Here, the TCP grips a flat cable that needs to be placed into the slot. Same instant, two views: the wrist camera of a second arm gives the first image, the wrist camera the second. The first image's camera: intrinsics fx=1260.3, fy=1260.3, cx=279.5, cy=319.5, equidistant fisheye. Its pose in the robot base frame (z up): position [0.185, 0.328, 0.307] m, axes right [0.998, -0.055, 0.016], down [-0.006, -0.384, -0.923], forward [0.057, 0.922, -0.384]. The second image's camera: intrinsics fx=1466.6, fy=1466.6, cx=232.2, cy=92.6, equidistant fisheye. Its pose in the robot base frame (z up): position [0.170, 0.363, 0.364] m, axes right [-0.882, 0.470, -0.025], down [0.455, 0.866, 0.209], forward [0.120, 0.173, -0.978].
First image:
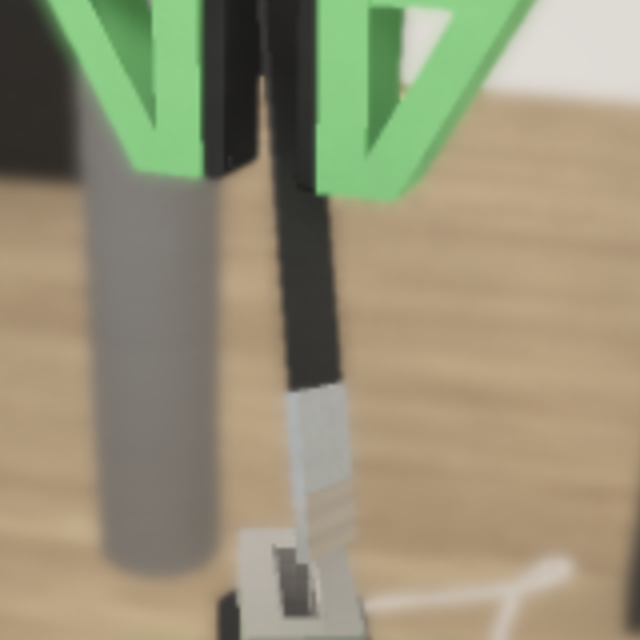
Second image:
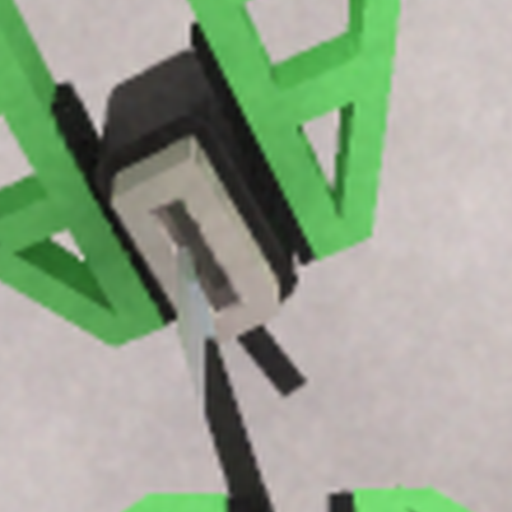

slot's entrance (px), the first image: (296, 577)
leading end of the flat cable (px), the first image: (328, 549)
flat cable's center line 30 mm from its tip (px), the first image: (291, 58)
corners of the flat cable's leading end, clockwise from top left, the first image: (297, 563), (345, 537), (357, 537), (310, 563)
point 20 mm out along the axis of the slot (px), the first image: (299, 253)
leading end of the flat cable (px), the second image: (182, 291)
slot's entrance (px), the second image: (198, 257)
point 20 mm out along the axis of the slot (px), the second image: (200, 391)
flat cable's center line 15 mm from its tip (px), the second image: (227, 433)
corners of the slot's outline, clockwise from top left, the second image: (155, 212), (179, 199), (240, 301), (215, 313)
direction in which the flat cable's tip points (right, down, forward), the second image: [-0.22, -0.50, 0.84]
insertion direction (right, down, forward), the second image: [-0.03, -0.29, 0.96]
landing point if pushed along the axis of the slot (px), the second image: (182, 284)
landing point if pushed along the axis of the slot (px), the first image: (328, 566)
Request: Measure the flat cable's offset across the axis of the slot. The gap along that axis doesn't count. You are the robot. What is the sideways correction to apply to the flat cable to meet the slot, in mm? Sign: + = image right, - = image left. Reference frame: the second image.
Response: +1.1 mm
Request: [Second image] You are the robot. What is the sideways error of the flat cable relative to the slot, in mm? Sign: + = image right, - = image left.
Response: -1.1 mm
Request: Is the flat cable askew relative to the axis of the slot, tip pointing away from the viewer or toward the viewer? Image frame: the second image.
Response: toward
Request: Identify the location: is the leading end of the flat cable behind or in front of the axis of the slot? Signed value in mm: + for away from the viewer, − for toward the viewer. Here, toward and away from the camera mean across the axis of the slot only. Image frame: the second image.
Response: 2.1
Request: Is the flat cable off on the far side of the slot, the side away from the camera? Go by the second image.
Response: Yes
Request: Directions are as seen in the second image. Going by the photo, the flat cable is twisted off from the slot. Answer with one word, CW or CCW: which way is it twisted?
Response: CW
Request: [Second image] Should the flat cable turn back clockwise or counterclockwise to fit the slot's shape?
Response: counterclockwise
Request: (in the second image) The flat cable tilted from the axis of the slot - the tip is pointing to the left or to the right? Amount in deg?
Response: left, 11 degrees
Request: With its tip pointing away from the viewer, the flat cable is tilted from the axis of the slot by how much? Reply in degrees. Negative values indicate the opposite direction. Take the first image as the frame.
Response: -17
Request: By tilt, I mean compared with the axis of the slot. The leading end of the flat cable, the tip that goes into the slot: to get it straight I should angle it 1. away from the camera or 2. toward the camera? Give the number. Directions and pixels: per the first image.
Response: 1
